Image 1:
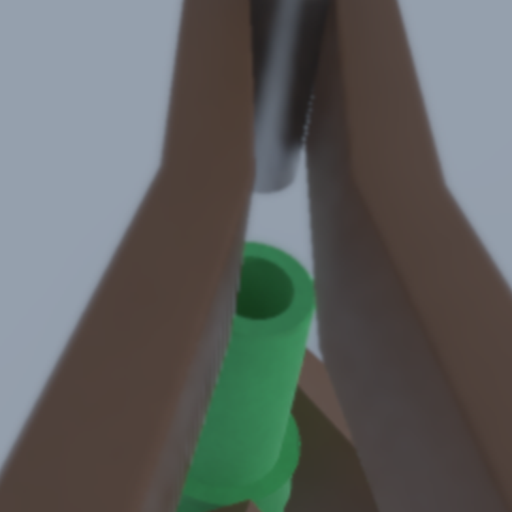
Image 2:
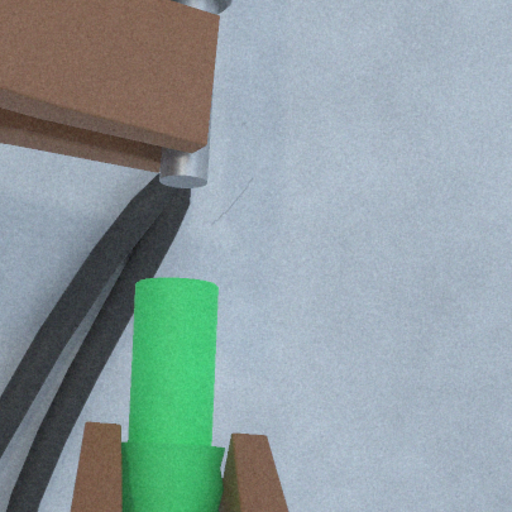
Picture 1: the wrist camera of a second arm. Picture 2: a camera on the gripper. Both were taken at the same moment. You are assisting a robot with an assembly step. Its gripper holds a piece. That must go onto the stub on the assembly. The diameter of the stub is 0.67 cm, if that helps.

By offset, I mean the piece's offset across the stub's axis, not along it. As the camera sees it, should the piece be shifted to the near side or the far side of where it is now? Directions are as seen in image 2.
the far side
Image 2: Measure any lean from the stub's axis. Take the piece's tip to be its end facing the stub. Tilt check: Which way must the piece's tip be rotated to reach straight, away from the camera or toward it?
The tip must be rotated 2° away from the camera.
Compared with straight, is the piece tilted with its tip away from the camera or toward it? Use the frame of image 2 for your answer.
It's tilted with its tip toward the camera.
